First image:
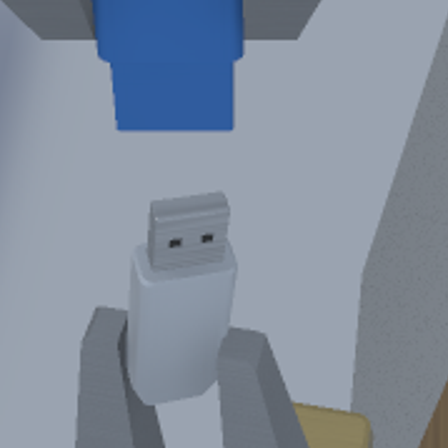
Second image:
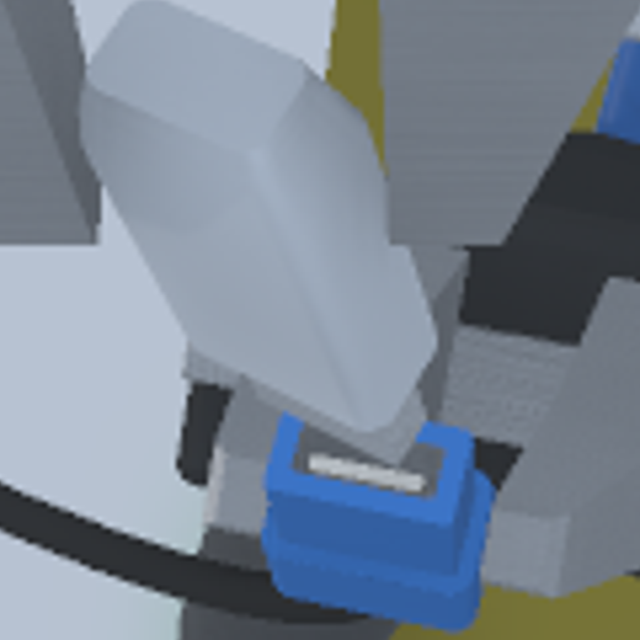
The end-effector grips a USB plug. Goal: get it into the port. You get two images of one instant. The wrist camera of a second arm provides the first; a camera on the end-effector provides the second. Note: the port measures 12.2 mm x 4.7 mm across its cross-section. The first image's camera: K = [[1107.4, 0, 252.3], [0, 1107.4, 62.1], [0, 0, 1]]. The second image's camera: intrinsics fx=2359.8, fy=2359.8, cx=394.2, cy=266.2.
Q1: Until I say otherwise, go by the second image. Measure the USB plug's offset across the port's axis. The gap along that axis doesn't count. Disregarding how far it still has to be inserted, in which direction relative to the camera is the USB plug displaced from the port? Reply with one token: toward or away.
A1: toward
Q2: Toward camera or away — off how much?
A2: 5.2 mm toward the camera.
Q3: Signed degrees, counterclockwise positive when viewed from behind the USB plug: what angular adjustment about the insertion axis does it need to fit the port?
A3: +17
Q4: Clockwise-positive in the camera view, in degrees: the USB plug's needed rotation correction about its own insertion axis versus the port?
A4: -17°
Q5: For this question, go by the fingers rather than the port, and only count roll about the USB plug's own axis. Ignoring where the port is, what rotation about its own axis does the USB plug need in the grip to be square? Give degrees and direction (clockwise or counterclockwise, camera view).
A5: 30° counterclockwise
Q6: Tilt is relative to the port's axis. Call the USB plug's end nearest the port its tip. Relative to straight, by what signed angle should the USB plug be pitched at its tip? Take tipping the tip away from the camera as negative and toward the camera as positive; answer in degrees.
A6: -2°
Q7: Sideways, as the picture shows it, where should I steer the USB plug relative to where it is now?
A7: Further right
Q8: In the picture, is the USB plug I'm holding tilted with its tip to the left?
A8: No
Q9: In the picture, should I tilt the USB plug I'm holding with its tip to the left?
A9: Yes
